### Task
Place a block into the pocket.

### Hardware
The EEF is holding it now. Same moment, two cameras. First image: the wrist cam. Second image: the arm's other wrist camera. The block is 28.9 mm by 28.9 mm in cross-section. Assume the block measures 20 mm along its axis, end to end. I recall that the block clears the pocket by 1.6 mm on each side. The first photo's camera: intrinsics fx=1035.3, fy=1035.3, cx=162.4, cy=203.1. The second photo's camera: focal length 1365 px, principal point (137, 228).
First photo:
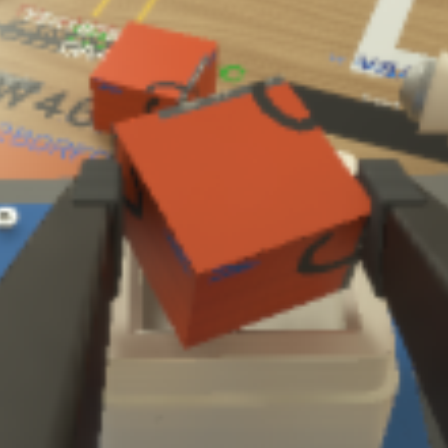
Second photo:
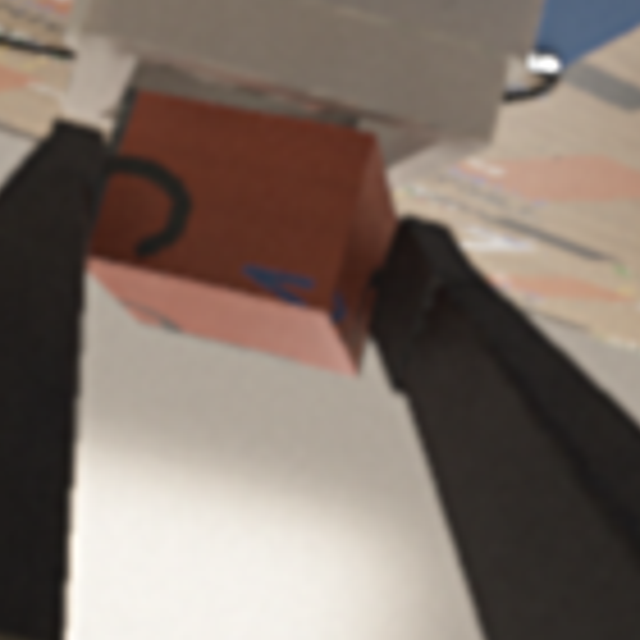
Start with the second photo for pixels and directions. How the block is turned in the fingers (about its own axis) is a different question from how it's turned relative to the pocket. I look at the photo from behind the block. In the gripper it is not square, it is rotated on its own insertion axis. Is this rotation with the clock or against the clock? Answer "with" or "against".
against
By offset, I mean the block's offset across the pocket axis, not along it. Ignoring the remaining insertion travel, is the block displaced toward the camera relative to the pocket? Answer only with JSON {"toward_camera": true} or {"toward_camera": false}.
{"toward_camera": true}
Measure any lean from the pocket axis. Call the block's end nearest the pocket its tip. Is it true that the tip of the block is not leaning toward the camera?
Yes
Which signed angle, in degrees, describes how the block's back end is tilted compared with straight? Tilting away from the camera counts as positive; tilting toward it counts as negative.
-7°
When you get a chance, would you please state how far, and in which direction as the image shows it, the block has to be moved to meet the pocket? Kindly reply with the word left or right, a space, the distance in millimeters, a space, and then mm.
left 3 mm
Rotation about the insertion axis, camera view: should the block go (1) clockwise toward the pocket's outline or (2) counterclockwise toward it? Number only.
1
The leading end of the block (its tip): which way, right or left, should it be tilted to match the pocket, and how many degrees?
Left, 3°
